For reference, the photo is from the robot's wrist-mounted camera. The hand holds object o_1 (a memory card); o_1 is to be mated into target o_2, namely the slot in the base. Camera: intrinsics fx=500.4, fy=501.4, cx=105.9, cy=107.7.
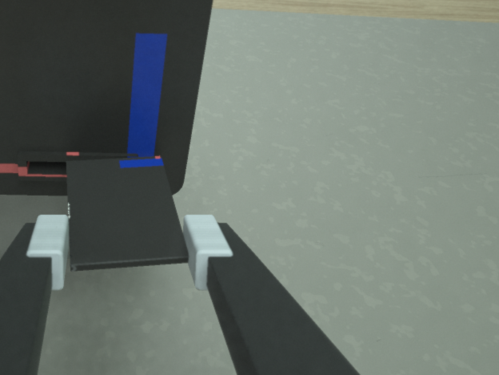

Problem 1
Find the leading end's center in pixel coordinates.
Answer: [113, 161]
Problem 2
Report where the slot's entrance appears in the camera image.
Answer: [77, 168]
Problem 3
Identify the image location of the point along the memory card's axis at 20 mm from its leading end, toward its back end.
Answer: [123, 219]
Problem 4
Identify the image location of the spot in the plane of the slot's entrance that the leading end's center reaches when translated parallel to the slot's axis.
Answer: [113, 158]
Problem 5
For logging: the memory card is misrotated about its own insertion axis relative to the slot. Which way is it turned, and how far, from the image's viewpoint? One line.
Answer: counterclockwise 2 degrees
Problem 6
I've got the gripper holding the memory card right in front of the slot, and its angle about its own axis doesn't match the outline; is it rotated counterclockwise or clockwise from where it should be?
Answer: It's rotated 2° counterclockwise from where it should be.
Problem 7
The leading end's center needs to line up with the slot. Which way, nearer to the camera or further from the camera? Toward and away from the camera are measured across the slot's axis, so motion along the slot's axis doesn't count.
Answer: further
